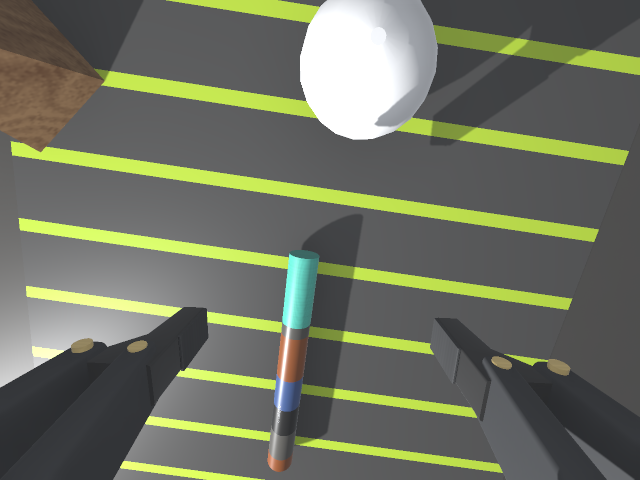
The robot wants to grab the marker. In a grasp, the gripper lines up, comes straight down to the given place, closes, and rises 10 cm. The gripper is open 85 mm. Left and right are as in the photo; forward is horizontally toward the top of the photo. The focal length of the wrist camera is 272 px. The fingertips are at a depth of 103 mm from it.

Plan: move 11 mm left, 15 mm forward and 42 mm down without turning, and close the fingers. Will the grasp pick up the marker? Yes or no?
No
